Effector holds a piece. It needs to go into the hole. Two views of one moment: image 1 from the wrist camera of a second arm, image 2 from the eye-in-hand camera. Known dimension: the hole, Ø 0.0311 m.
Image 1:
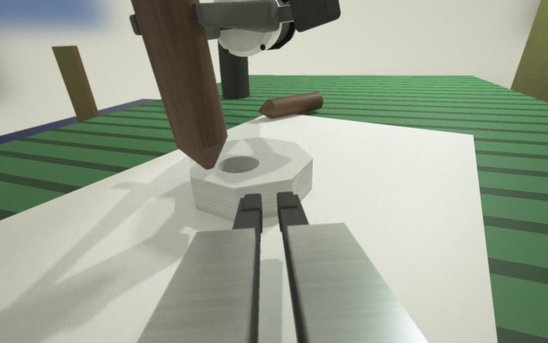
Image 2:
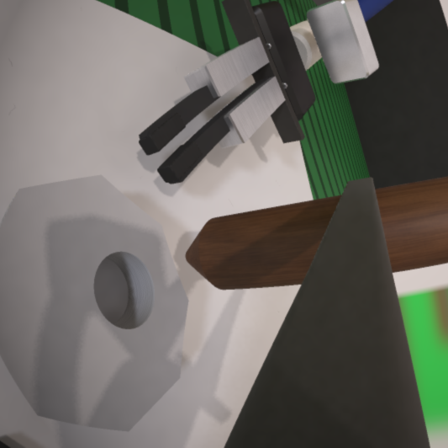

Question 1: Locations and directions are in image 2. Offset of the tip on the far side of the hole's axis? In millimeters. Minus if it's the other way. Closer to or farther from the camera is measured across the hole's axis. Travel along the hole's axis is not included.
30.8
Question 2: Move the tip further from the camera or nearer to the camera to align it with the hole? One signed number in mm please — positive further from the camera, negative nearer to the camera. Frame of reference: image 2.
-30.8
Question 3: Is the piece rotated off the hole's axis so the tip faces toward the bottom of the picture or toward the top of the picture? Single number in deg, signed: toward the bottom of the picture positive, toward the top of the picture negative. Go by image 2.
-2
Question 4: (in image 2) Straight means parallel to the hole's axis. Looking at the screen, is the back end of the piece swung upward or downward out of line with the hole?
downward
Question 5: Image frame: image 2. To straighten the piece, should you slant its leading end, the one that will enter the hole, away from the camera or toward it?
away
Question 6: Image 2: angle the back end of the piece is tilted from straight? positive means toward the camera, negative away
-5°
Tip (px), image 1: x=209, y=167
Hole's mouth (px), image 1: x=238, y=164
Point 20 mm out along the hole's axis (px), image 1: x=236, y=138
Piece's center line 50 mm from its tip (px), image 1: x=188, y=86
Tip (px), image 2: x=190, y=256
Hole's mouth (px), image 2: x=126, y=290
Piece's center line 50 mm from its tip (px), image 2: x=287, y=245
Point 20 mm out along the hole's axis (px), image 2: x=152, y=289
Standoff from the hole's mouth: 11.6 mm
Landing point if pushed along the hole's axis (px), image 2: x=174, y=259
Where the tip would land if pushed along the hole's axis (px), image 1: x=211, y=183
